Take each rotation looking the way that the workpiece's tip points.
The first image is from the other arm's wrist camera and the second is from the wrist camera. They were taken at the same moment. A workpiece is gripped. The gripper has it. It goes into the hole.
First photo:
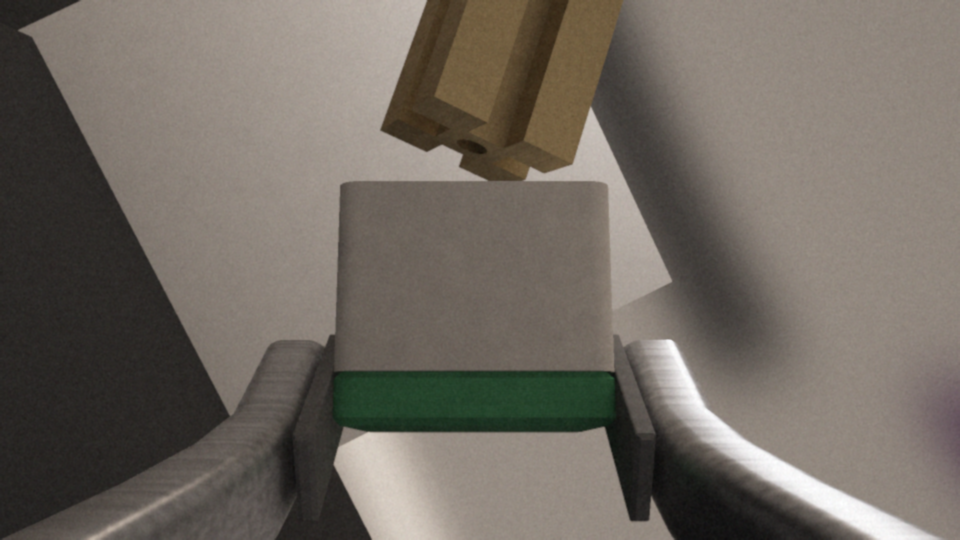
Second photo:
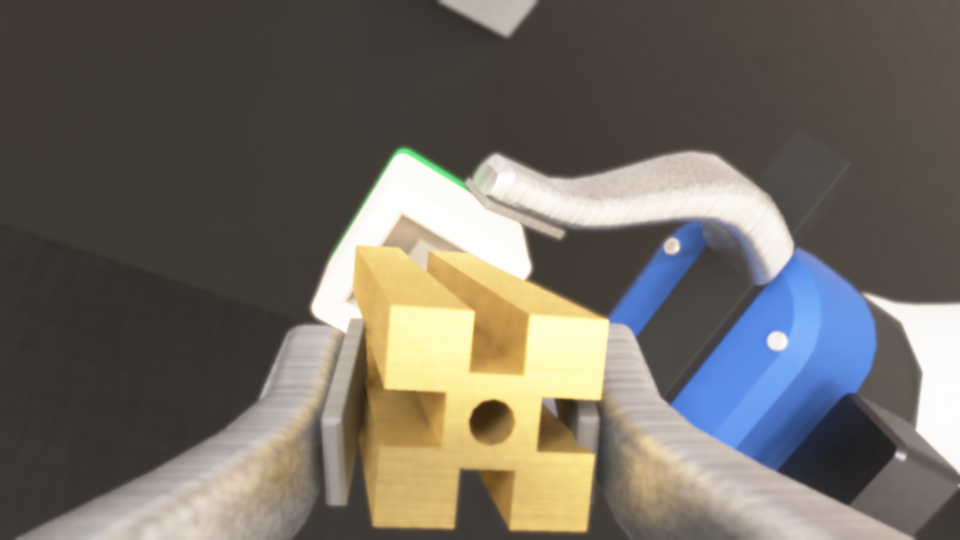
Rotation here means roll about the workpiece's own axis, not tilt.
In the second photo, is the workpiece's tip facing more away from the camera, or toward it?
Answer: away
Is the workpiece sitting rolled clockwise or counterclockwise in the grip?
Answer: clockwise
